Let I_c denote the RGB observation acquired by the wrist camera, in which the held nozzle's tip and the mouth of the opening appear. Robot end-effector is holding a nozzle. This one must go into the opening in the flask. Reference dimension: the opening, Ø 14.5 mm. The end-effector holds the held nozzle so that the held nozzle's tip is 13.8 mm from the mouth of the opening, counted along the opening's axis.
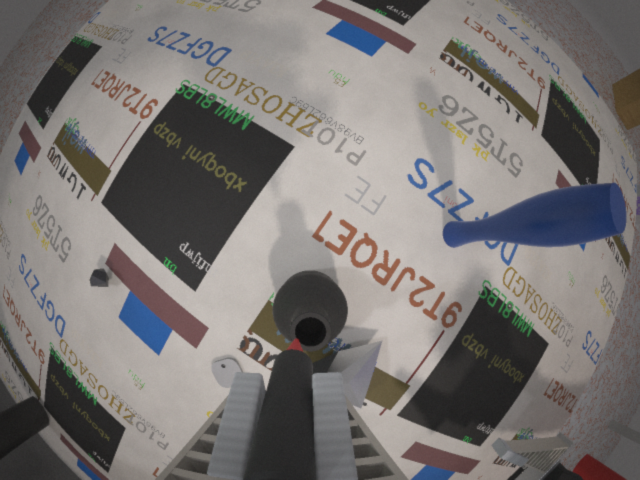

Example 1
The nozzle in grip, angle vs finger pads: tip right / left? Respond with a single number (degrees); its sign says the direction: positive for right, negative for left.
0
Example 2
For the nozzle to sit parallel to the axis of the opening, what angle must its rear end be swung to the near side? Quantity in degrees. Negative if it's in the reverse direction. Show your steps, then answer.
If it were straight, the nozzle would be seen about 19° from end-on
It's seen about 24° from end-on
Its rear end leans 24 - 19 = 5° to the far side, so its tip points to the near side
So: 5
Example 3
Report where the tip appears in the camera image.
[296, 340]
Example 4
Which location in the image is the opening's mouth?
[310, 332]
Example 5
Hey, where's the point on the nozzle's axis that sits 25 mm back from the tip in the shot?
[292, 371]
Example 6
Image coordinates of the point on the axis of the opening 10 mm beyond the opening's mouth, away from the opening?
[310, 338]
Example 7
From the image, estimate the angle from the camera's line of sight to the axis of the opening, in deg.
17
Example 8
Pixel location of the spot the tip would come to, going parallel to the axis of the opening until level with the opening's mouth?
[297, 331]
